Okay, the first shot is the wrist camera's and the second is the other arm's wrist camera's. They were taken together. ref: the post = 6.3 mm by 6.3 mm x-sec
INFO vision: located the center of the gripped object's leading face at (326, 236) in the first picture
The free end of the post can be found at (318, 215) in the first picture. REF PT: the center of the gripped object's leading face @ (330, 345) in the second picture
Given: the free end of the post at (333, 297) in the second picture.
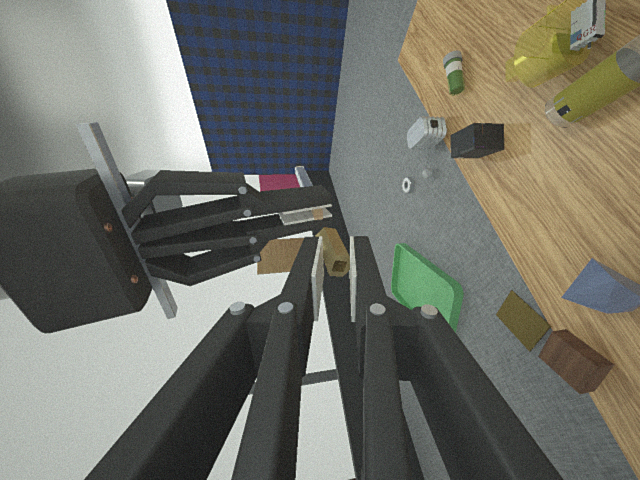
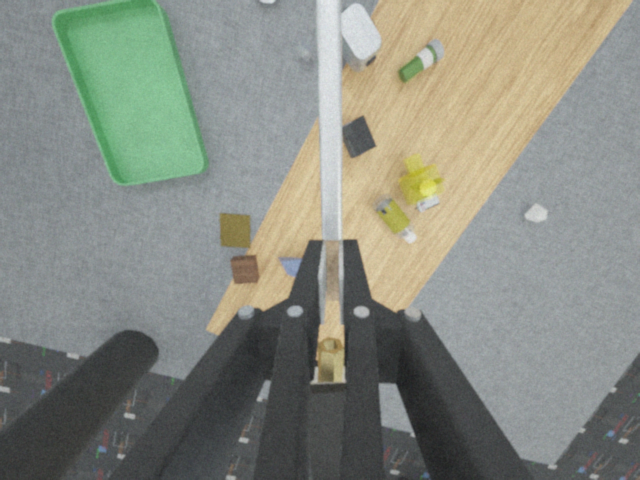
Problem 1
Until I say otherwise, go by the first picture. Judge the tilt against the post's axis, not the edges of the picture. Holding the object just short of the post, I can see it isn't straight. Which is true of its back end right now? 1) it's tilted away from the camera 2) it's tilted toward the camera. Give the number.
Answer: 1

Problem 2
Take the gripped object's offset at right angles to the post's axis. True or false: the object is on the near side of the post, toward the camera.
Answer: False

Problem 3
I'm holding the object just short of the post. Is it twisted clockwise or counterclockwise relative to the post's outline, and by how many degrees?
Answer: Clockwise, 16.6 degrees.

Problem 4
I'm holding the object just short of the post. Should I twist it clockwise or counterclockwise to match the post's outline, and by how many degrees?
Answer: Counterclockwise, 16.6 degrees.

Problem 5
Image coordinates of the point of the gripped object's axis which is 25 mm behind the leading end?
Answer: (337, 261)

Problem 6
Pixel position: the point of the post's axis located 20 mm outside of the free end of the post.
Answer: (323, 227)

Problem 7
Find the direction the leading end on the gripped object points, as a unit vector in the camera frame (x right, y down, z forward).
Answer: [-0.22, -0.49, 0.84]

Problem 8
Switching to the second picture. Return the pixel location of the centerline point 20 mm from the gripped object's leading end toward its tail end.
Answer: (330, 374)

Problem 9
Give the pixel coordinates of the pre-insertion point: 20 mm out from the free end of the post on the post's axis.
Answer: (333, 330)

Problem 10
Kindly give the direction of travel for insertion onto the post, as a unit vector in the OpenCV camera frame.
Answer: [-0.02, -0.96, -0.26]

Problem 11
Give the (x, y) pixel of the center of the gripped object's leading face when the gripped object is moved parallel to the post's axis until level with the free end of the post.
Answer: (330, 297)

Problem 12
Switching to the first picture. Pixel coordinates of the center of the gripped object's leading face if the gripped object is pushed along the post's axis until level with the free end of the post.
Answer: (318, 217)
